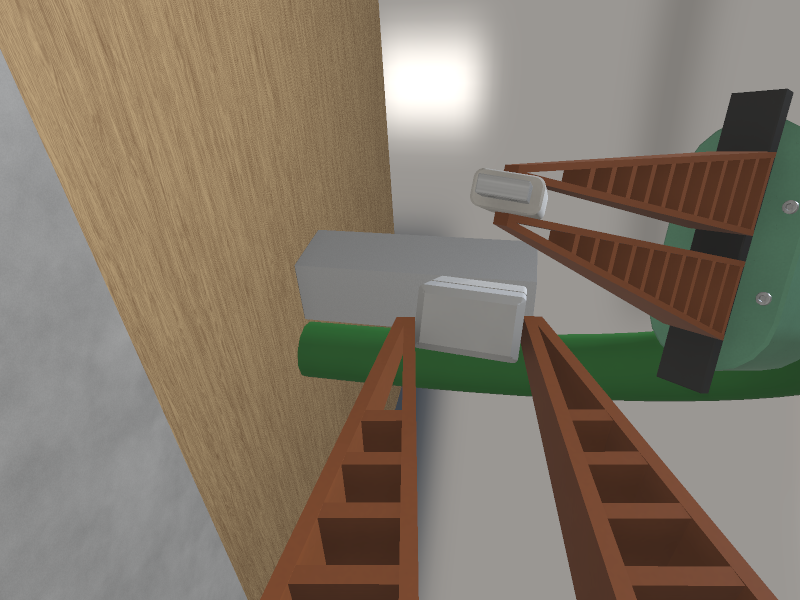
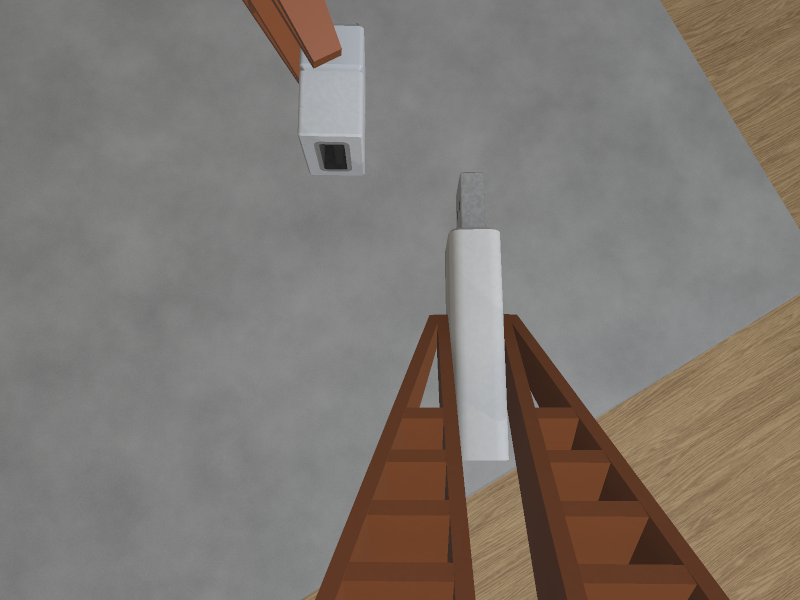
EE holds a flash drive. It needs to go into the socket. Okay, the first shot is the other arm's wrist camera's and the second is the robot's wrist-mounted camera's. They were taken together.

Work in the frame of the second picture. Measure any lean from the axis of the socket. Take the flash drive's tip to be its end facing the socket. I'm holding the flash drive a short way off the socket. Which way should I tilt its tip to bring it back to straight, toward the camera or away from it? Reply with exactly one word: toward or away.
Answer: toward
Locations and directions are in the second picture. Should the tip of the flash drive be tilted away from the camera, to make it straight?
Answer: No
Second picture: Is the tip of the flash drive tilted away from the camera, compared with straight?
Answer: Yes
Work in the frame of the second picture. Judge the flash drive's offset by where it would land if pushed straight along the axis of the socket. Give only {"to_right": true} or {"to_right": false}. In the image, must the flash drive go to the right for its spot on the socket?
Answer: {"to_right": false}
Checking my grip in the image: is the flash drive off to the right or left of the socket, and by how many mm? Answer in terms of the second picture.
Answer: Right, 27 mm
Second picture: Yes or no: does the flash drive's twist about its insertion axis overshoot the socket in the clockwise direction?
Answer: No
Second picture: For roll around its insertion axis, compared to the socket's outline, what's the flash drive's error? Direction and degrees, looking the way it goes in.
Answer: Counterclockwise 4°
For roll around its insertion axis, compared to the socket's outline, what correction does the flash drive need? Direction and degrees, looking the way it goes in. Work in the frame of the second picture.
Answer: Clockwise 4°
